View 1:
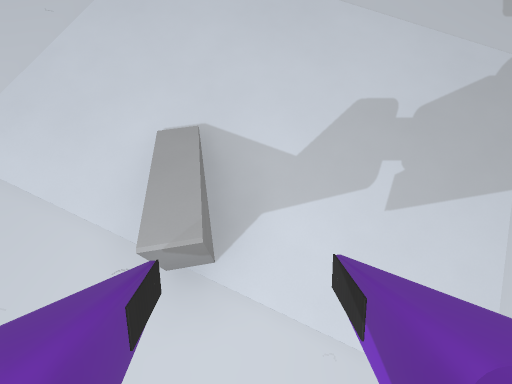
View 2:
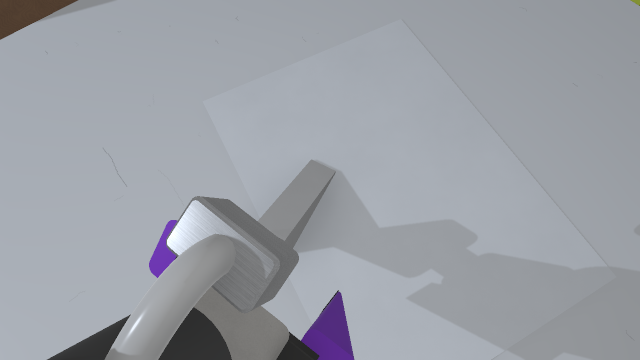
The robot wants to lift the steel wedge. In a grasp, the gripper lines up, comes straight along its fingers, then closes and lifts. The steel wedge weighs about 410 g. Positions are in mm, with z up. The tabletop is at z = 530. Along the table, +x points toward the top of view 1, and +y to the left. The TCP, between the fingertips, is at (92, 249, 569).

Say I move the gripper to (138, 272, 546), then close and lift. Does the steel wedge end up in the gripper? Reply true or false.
true
